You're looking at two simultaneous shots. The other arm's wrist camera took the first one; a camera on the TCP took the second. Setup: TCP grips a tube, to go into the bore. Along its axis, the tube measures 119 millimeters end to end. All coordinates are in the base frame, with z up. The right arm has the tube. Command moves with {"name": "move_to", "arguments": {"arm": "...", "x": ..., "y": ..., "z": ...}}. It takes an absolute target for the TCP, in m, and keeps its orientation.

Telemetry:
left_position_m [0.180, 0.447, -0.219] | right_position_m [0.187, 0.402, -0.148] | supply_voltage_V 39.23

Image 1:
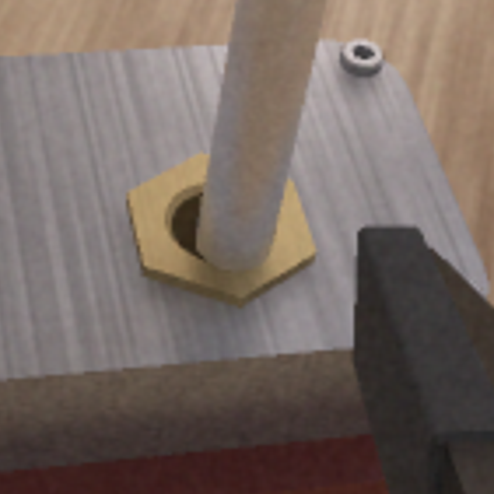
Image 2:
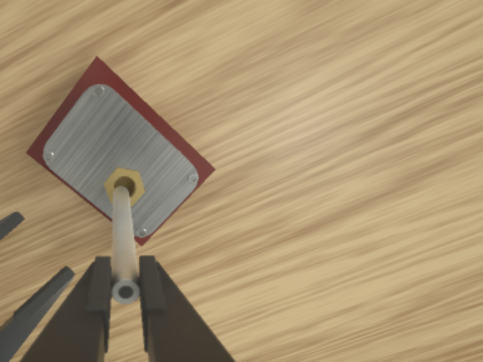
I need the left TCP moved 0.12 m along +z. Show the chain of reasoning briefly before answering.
Now at [0.180, 0.447, -0.219]
Move by [0.000, 0.000, 0.120]
x: 0.180 + 0.000 = 0.180
y: 0.447 + 0.000 = 0.447
z: -0.219 + 0.120 = -0.099
=> {"name": "move_to", "arguments": {"arm": "left", "x": 0.180, "y": 0.447, "z": -0.099}}

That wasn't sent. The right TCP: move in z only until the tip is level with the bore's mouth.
{"name": "move_to", "arguments": {"arm": "right", "x": 0.187, "y": 0.402, "z": -0.148}}
